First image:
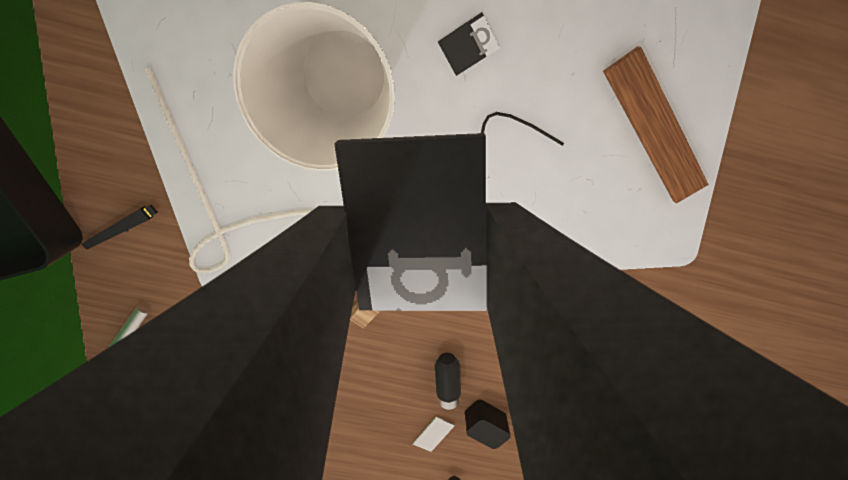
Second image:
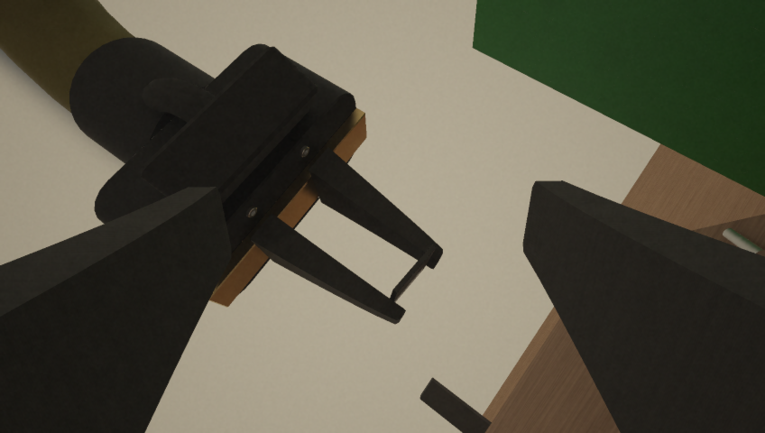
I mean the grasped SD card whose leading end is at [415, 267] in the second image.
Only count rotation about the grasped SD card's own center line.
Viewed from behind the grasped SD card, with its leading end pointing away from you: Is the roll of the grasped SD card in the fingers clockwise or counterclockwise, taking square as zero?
Counterclockwise
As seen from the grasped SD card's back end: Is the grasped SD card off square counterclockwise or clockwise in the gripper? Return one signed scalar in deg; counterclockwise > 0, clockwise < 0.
6
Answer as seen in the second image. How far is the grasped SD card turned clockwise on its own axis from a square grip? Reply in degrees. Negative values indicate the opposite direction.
6
